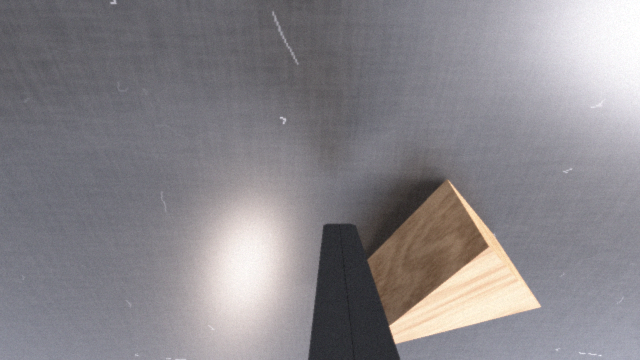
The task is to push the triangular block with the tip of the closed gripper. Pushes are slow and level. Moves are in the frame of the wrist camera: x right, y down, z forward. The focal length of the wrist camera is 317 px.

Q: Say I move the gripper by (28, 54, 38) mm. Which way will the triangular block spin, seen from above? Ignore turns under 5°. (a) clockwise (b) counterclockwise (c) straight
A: b

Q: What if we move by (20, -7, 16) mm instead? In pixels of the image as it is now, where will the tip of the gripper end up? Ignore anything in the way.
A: (387, 205)
